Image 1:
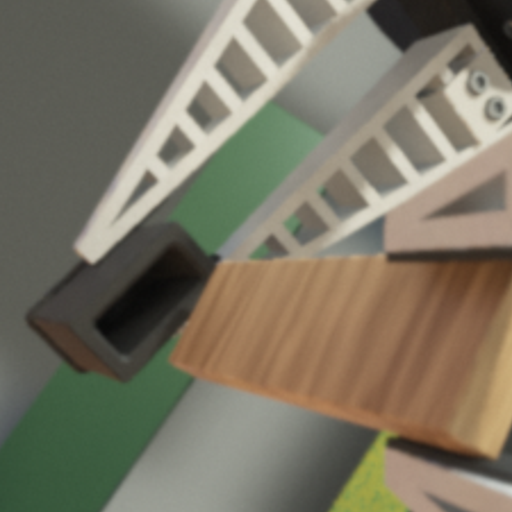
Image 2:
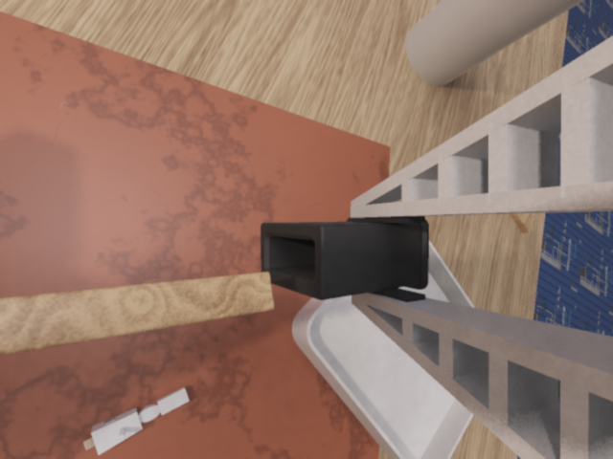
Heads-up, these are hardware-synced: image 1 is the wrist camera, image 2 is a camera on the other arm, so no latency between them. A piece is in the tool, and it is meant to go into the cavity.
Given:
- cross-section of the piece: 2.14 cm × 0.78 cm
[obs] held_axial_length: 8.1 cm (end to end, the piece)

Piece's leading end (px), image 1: [210, 320]
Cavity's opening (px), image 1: [151, 300]
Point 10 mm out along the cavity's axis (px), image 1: [168, 302]
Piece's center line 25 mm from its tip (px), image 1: [269, 327]
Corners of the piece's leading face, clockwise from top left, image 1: [218, 261], [251, 281], [201, 379], [167, 361]
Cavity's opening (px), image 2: [286, 256]
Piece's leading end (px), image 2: [251, 295]
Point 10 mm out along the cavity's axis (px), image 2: [250, 259]
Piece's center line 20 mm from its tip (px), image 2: [158, 308]
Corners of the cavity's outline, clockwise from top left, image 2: [265, 235], [312, 240], [312, 282], [266, 269]
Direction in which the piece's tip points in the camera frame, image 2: [0.83, -0.02, 0.55]
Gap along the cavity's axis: 11.1 mm
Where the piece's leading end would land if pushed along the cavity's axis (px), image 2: [293, 290]
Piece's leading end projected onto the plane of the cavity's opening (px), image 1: [188, 317]
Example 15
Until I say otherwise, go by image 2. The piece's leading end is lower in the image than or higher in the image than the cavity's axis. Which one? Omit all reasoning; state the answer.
Lower
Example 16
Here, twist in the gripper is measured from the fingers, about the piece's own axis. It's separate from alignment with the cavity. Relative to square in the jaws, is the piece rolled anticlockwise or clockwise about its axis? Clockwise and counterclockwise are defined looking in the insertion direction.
Clockwise
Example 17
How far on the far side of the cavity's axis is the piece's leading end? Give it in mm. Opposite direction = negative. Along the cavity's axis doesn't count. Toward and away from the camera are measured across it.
-1.7
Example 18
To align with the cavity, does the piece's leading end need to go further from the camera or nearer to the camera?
Further
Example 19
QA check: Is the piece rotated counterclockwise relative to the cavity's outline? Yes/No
Yes
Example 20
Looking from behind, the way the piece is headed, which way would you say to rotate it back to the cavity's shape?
Clockwise.
